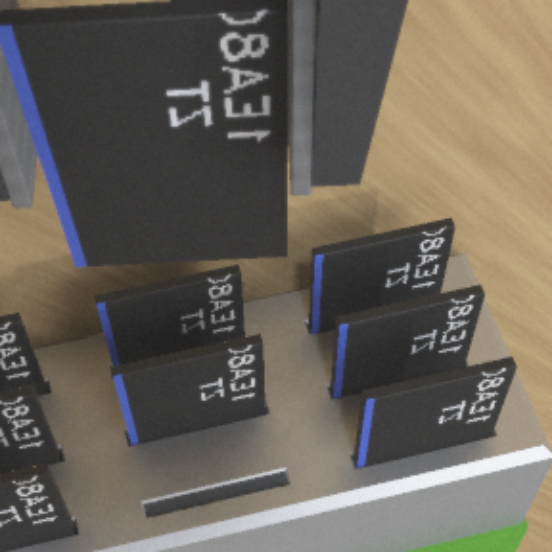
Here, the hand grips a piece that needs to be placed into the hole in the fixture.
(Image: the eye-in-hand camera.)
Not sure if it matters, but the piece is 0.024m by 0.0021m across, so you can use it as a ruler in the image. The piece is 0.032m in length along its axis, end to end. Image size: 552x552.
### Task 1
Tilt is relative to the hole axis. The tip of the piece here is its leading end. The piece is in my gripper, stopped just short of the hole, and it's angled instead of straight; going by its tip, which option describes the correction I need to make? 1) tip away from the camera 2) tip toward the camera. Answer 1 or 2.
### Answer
2

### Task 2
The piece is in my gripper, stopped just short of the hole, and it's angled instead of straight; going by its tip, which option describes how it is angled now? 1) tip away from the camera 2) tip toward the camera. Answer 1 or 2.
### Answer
1

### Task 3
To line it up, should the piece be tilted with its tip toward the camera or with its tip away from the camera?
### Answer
Tilt it 5.2° with its tip toward the camera.

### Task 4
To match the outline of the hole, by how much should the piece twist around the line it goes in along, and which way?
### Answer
Anticlockwise, 12.5°.

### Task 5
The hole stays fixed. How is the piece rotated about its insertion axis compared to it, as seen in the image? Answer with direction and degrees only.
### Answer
clockwise 12.5 degrees

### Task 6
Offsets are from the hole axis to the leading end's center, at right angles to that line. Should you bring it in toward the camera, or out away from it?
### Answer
Out away from it
